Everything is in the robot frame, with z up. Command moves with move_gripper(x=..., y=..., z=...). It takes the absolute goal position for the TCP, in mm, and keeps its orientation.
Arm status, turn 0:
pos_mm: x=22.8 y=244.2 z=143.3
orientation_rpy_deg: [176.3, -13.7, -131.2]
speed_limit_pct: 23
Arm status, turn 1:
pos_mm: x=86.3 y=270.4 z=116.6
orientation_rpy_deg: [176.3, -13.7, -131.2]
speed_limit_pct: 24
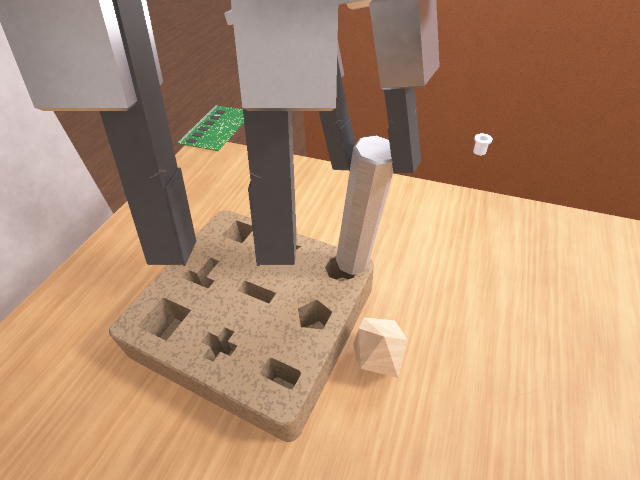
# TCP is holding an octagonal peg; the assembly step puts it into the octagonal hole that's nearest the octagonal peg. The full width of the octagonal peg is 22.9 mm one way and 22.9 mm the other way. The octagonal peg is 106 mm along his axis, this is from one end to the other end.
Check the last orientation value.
[176.3, -13.7, -131.2]
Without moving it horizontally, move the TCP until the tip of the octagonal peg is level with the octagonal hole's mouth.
move_gripper(x=86.3, y=270.4, z=111.4)
